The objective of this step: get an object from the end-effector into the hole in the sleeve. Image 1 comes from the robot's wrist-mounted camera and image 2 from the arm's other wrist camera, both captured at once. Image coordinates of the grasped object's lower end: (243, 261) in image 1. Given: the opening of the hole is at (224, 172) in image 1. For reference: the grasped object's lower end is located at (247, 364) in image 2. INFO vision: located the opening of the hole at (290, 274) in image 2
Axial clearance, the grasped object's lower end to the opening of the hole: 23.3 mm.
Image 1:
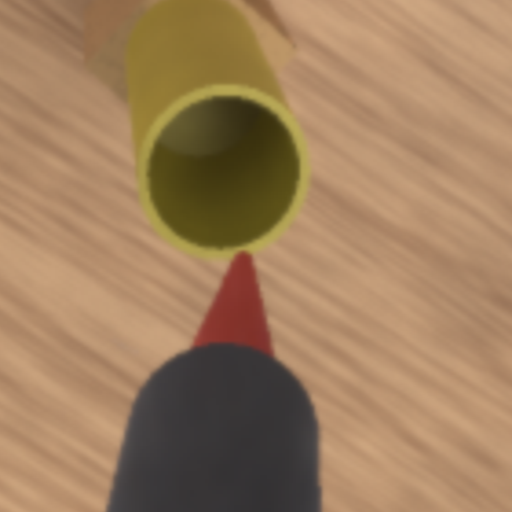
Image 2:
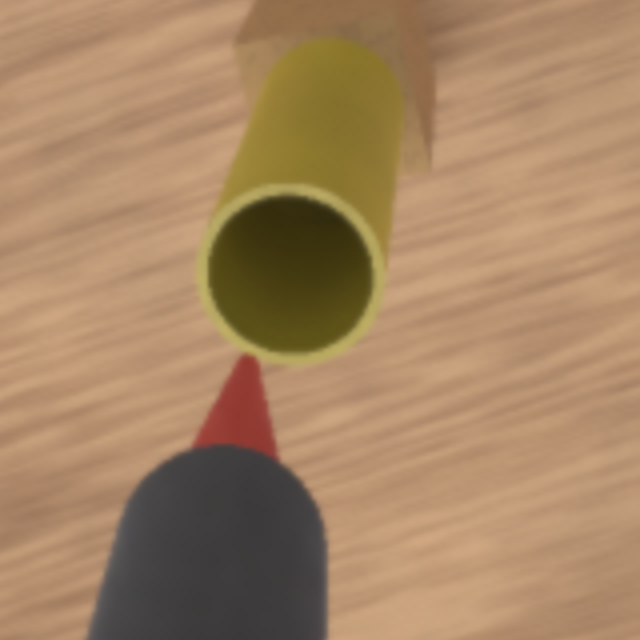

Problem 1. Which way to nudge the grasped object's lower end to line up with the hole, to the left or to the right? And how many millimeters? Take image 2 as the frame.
2 mm right
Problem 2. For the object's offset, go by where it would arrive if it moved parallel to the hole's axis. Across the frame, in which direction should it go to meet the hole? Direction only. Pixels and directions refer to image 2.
right
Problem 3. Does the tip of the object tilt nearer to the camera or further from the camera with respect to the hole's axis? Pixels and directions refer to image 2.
Further
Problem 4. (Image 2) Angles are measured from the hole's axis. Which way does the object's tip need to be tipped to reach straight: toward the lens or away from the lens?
Toward the lens, by 7.8°.
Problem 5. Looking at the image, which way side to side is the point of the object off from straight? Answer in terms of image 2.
Left
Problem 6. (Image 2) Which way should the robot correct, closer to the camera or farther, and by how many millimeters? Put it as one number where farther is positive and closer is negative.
+1 mm
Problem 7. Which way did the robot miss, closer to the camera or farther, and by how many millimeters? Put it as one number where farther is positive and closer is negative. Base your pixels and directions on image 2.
-1 mm
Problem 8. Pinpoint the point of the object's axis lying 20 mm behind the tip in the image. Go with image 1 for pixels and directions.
(233, 342)
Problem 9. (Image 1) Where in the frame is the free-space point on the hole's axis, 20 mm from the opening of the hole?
(240, 230)
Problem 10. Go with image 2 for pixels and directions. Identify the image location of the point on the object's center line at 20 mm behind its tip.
(235, 449)
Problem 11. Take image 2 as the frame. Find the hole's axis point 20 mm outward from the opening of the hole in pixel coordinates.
(268, 360)
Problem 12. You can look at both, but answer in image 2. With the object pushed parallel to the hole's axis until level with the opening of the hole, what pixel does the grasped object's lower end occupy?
(275, 264)
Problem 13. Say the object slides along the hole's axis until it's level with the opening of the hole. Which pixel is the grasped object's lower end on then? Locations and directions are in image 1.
(223, 189)
